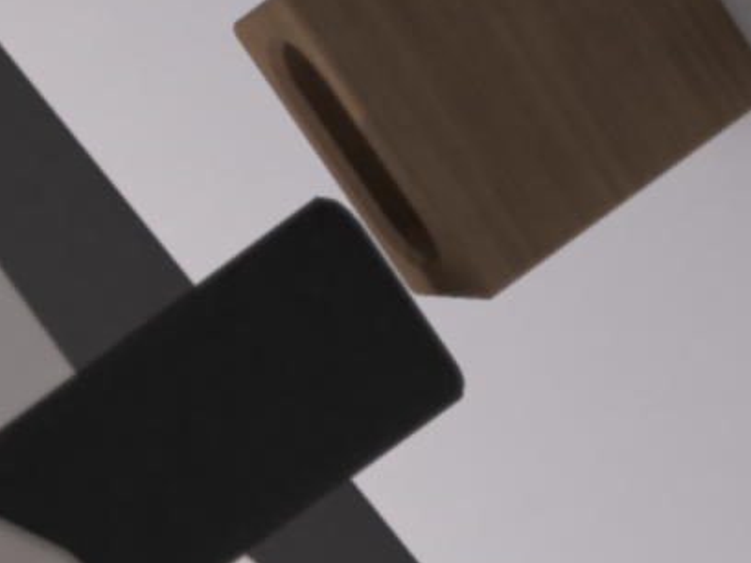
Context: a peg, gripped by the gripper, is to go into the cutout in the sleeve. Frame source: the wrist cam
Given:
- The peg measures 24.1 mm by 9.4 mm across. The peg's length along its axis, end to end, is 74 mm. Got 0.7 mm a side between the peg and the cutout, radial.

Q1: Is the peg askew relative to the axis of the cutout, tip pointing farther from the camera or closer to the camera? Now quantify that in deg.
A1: 0°
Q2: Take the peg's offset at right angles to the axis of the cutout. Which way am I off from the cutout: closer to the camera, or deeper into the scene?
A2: Deeper into the scene.
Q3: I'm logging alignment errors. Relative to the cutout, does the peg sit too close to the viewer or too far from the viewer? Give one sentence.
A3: It sits too far from the viewer.
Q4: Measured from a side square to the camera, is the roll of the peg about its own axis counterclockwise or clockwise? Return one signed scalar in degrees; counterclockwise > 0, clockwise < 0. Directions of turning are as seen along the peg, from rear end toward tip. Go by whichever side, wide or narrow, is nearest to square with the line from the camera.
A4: -13
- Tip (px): (395, 293)
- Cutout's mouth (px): (353, 157)
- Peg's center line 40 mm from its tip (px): (56, 540)
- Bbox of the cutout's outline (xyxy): [274, 46, 433, 265]
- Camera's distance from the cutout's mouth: 15.0 cm
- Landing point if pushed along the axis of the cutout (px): (429, 268)
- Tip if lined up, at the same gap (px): (318, 183)
